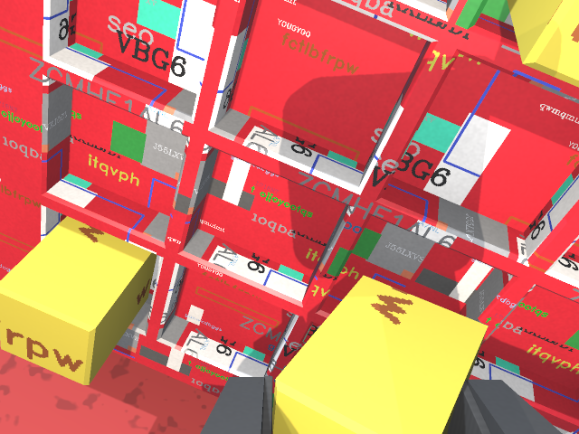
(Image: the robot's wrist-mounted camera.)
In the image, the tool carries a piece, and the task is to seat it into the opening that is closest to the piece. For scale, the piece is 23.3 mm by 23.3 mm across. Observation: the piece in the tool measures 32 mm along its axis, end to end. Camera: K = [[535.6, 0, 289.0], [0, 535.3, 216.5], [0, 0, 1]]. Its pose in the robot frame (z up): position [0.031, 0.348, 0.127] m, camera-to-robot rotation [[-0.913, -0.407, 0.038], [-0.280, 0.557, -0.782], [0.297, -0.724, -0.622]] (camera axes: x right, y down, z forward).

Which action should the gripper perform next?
Tilt the piece's back end 16° right and 7° away from the camera, pivoting on its leading end. Roll it 16° clockwise, as seen from its back end. Then push it straight in.
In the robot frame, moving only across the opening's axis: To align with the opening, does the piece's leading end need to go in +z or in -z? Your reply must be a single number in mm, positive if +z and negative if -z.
-2.3
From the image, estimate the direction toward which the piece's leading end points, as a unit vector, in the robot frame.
[-0.28, -0.96, -0.02]
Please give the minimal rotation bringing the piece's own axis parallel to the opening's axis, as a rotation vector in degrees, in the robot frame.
[-1, 0, 18]
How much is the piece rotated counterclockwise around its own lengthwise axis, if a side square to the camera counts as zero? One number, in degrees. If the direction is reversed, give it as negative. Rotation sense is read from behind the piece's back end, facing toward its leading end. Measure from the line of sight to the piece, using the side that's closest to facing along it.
+11
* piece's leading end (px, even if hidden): (411, 343)
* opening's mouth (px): (408, 296)
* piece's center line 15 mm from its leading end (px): (381, 395)
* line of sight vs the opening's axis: 43°
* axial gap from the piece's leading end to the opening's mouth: 14.8 mm
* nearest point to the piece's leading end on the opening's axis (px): (402, 349)
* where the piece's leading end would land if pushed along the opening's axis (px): (417, 291)
